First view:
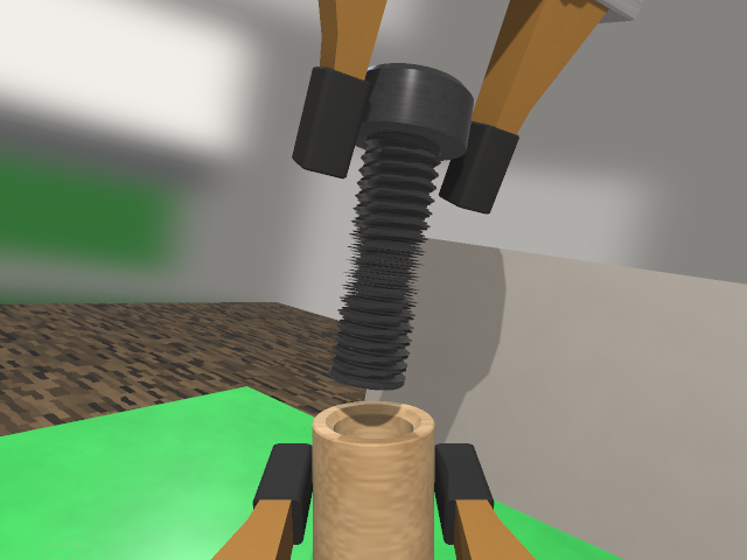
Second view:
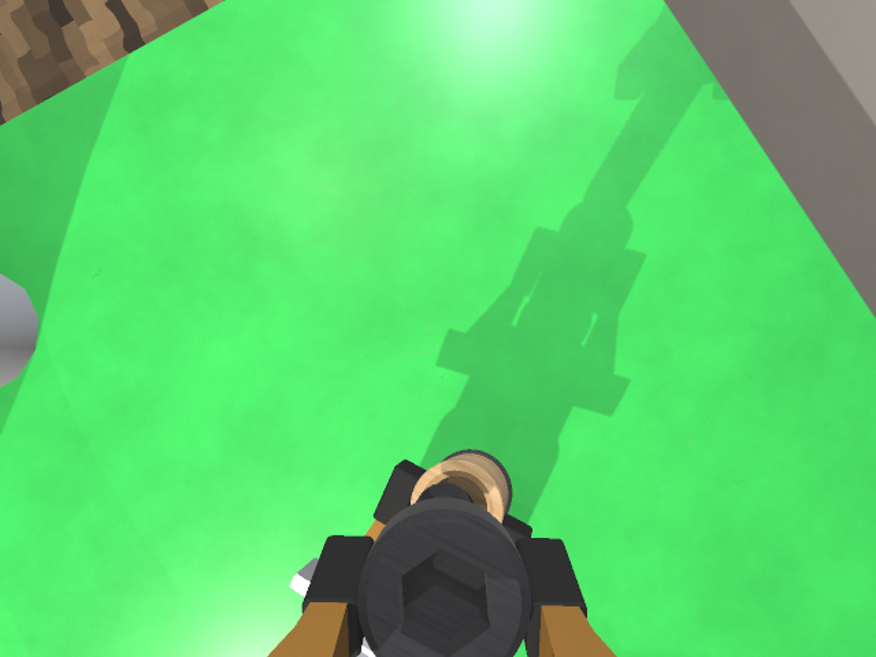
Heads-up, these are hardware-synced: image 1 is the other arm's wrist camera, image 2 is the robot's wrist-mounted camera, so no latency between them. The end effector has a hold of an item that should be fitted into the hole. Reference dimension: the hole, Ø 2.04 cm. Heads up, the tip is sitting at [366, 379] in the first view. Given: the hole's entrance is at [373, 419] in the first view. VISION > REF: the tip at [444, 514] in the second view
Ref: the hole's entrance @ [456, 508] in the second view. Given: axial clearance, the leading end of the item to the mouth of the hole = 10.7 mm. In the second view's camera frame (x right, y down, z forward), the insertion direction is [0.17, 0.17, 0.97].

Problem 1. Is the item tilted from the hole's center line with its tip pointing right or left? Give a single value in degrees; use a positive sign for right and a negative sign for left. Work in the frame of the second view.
-9
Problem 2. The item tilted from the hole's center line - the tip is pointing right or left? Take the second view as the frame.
Left
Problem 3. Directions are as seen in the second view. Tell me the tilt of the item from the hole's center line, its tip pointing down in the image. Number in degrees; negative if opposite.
-3
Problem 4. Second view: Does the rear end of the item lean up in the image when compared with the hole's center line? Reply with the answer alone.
No
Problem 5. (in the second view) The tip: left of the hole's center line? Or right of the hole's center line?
Left
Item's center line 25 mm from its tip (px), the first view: [381, 280]
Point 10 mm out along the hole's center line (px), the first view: [373, 380]
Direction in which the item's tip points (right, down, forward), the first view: [-0.16, 0.99, 0.02]
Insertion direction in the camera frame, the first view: [0.00, 1.00, 0.05]
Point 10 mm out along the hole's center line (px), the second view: [451, 513]
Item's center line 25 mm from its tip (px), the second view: [444, 534]
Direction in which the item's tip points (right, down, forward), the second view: [0.01, 0.13, 0.99]
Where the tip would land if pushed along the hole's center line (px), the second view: [449, 508]
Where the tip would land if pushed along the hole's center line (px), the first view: [366, 421]
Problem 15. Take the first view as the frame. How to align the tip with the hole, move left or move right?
Right
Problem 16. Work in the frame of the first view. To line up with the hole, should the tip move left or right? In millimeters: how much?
1.8 mm right
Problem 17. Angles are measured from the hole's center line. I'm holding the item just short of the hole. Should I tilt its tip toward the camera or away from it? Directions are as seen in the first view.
Away from the camera.
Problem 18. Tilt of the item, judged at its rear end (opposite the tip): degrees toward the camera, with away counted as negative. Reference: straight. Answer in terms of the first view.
-2°
